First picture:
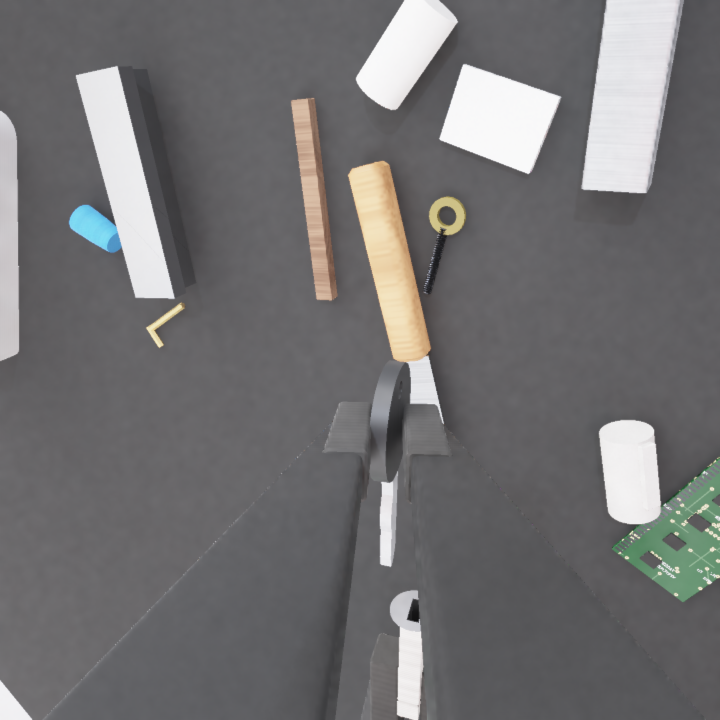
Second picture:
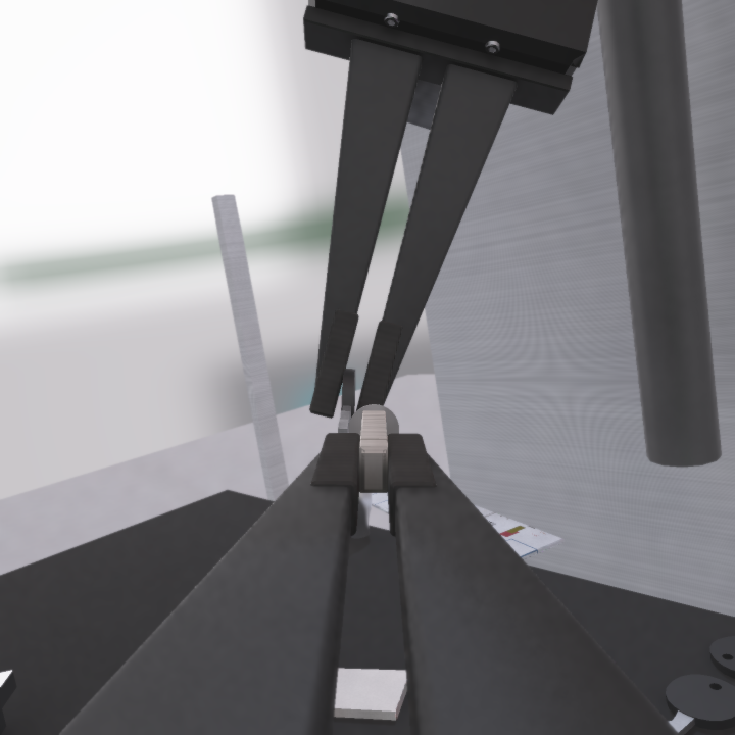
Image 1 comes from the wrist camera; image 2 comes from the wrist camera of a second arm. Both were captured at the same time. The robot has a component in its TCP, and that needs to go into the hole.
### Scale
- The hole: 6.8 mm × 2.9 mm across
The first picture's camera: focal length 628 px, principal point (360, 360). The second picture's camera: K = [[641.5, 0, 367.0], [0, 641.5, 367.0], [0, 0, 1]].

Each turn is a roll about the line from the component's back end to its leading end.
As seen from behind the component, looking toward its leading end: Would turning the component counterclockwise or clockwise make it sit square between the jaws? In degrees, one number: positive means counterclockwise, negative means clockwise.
12
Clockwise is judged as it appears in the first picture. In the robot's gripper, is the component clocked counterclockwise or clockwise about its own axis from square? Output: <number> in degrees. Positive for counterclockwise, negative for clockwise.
-12
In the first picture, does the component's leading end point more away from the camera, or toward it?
away
